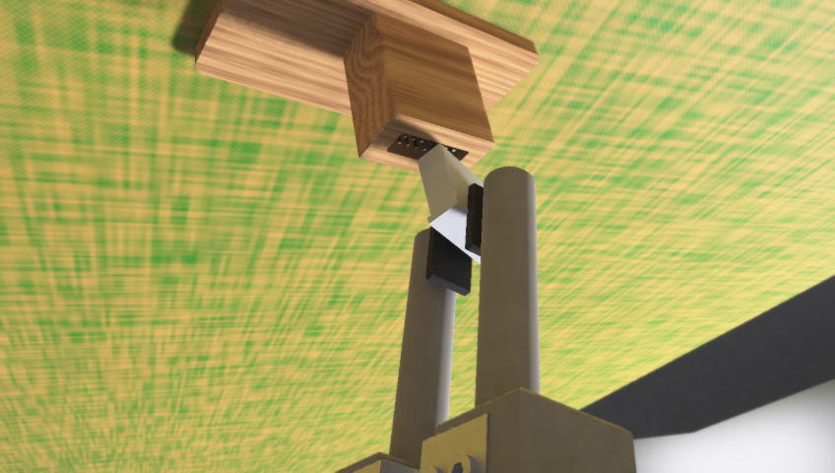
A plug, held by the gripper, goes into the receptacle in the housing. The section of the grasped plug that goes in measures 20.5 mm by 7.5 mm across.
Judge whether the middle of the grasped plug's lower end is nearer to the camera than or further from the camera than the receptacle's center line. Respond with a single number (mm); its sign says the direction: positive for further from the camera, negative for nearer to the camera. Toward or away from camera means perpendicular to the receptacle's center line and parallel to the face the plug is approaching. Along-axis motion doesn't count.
+4.4
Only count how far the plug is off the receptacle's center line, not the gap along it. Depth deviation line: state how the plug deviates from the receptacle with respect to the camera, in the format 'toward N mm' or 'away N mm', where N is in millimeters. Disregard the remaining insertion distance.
away 4.4 mm
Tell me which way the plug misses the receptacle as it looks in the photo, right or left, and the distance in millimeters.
Right, 4.8 millimeters
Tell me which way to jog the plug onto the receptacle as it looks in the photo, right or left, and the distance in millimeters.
Left, 4.8 millimeters
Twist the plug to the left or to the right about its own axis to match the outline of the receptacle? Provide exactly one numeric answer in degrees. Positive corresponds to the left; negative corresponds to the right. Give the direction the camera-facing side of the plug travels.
+18
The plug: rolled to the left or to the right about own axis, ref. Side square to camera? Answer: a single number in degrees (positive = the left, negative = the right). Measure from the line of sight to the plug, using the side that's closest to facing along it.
+25
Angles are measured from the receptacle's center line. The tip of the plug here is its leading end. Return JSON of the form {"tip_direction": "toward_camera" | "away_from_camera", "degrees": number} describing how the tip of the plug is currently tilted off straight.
{"tip_direction": "away_from_camera", "degrees": 17}
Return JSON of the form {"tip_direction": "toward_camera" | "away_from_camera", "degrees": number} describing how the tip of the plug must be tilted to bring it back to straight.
{"tip_direction": "toward_camera", "degrees": 17}
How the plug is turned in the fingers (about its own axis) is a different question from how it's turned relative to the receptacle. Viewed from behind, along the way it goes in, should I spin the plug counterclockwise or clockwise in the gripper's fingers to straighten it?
counterclockwise
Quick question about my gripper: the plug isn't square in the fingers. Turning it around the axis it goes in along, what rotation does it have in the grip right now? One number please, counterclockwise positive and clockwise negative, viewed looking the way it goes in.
-17°
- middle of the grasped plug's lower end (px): (453,174)
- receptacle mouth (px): (428,151)
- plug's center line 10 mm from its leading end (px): (461,200)
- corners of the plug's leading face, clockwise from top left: (415,160), (439,142), (488,187), (466,204)
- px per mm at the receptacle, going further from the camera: 2.3
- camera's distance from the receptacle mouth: 16.4 cm
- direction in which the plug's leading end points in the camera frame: [-0.15, -0.69, 0.71]
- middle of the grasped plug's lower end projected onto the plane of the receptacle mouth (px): (449,157)
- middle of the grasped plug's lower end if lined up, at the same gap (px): (432,169)
